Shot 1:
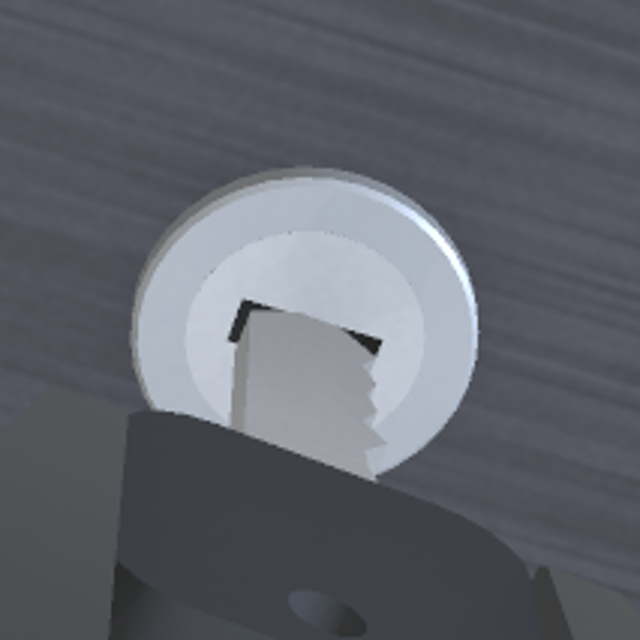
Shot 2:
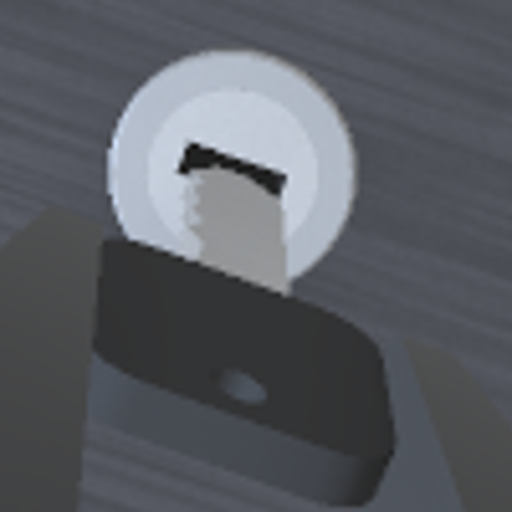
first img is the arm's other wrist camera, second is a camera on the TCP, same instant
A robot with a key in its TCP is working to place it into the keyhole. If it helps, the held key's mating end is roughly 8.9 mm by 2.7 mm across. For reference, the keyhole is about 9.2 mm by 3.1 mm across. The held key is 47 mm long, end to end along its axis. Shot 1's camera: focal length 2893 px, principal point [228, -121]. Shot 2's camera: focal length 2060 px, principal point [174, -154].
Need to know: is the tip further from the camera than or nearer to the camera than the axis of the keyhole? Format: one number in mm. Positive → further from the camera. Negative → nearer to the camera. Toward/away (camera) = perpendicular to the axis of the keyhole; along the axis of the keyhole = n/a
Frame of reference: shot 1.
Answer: -1
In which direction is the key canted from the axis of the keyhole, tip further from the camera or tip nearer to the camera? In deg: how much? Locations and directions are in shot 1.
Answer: Further, 7.3 deg
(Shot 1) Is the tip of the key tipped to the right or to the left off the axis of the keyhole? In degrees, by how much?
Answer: Right, 1.5 deg
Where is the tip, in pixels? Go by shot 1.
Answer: [311, 339]
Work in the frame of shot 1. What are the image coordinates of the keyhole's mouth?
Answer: [304, 340]
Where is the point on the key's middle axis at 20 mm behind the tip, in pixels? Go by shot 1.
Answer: [311, 466]
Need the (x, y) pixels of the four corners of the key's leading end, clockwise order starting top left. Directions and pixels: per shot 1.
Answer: [298, 312], [339, 327], [323, 366], [283, 351]
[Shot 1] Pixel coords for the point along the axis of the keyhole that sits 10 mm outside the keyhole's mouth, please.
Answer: [310, 418]
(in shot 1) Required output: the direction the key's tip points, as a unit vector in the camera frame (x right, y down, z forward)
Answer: [0.03, -0.19, 0.98]
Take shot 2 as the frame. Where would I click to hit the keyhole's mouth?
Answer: [232, 174]
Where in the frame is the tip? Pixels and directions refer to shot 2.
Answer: [227, 186]
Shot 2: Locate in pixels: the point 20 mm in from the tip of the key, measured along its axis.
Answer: [227, 278]
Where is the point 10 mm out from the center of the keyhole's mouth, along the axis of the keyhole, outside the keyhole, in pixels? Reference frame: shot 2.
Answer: [228, 201]
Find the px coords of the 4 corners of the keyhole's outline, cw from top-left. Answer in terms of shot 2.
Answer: [187, 140], [288, 175], [276, 208], [176, 173]
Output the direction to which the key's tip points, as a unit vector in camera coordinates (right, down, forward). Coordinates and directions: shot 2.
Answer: [0.03, -0.19, 0.98]
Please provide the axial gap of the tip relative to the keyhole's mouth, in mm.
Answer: 1 mm
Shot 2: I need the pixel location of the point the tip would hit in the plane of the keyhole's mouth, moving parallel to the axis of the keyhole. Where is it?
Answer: [228, 182]
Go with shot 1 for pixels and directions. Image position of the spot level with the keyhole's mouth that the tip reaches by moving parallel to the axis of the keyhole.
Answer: [310, 329]
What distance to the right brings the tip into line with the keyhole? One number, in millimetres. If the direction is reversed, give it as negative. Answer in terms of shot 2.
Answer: 0
